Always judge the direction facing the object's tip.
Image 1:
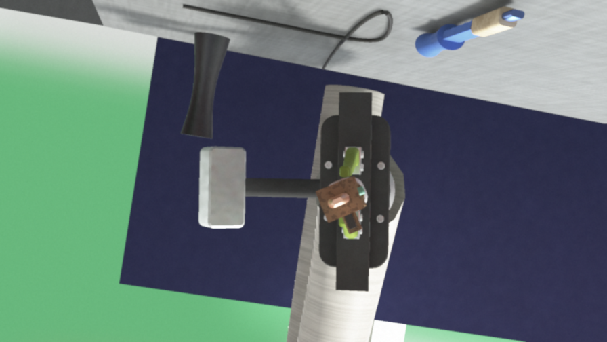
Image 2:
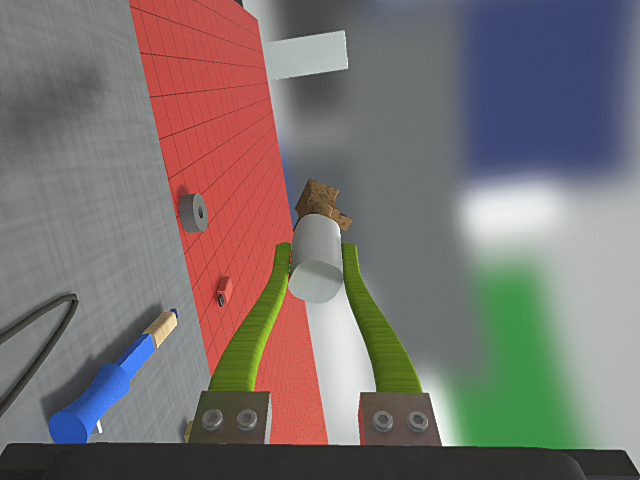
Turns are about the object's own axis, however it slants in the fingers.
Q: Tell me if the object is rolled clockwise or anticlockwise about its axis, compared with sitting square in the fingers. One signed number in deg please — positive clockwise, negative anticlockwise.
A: -24
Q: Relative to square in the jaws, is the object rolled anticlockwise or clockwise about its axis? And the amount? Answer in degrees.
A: Anticlockwise, 24°
